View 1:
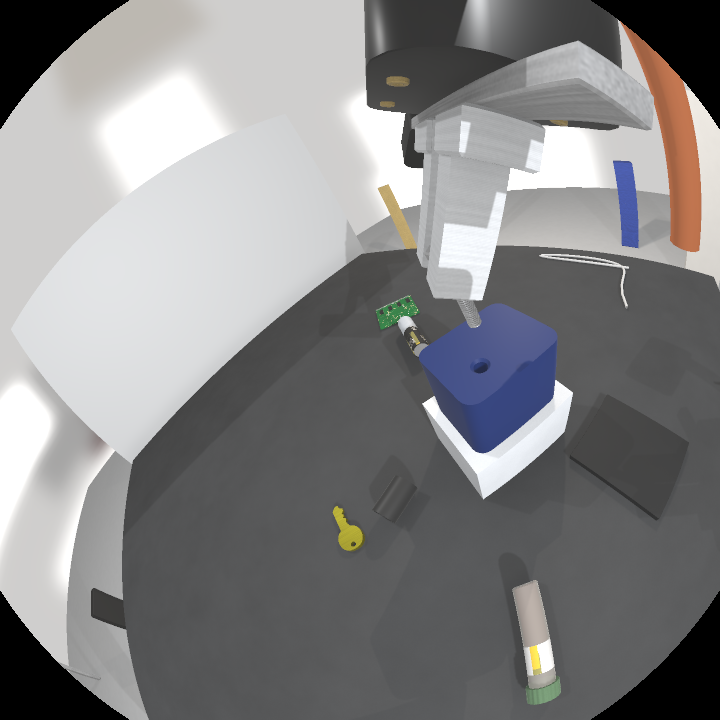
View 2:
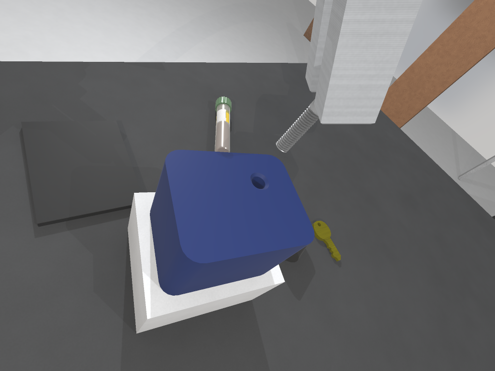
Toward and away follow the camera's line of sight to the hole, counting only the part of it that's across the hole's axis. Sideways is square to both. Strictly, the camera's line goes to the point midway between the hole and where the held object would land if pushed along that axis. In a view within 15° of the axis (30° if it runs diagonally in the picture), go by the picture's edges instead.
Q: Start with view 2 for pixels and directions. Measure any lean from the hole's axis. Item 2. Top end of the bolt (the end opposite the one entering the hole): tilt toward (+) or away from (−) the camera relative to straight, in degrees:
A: -9°
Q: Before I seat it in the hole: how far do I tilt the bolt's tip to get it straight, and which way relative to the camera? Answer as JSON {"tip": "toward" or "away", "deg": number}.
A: {"tip": "away", "deg": 9}
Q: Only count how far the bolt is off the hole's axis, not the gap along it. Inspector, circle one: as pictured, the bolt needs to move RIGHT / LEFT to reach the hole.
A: Right
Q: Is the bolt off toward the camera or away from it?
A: toward
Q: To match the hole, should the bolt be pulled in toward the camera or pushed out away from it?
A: Pushed out
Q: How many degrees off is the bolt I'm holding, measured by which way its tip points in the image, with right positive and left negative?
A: -5°
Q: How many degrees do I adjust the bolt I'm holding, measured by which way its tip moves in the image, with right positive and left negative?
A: 5°
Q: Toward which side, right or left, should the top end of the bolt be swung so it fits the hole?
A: left
